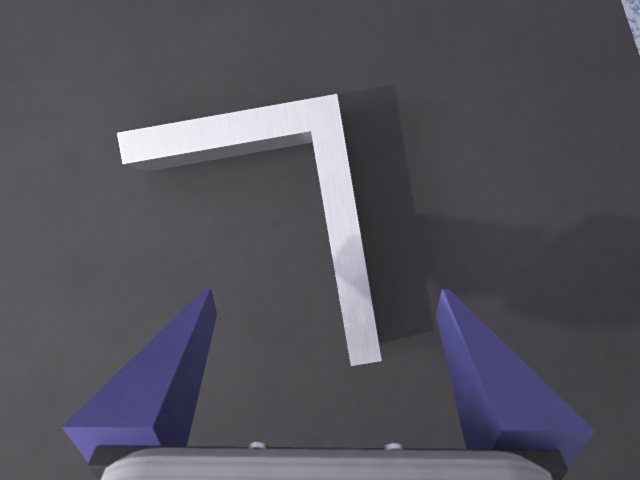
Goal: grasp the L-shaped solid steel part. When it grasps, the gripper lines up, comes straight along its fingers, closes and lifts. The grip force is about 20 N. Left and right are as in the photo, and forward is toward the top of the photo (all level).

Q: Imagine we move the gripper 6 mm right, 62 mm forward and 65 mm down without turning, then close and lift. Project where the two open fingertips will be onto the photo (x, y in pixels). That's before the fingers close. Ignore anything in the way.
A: (255, 169) and (418, 169)

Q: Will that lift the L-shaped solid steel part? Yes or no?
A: Yes
